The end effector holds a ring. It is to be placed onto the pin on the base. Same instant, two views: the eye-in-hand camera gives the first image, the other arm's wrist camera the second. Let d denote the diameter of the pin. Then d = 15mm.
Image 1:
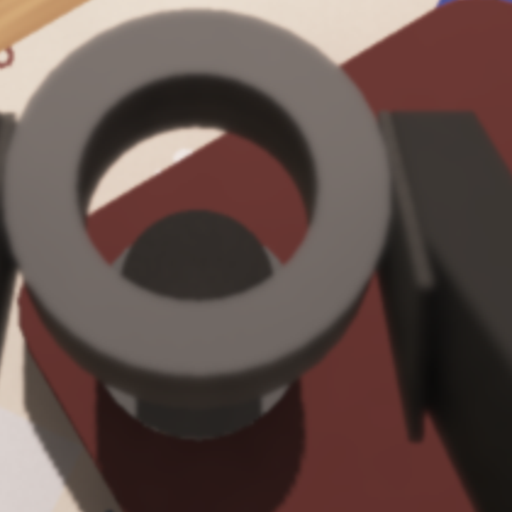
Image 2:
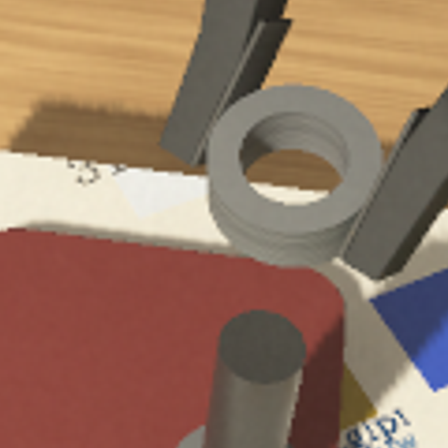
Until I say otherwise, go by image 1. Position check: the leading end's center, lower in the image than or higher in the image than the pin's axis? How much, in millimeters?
1 mm lower
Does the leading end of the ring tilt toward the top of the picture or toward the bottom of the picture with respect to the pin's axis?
down
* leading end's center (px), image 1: (197, 232)
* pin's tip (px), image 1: (197, 286)
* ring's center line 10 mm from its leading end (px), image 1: (197, 187)
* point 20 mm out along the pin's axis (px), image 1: (197, 258)
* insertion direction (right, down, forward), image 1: [0.00, 0.20, 0.98]
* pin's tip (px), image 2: (262, 346)
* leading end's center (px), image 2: (292, 193)
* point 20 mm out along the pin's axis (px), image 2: (274, 277)
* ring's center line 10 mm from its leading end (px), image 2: (293, 159)
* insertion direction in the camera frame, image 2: [-0.03, 0.66, 0.75]
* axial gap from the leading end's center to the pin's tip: 41 mm
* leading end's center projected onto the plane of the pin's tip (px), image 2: (264, 343)
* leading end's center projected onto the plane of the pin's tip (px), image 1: (197, 294)
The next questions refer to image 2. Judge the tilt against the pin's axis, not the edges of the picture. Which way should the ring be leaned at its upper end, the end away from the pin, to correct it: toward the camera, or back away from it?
Back away from it
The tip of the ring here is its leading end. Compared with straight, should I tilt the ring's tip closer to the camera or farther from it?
Closer to the camera.
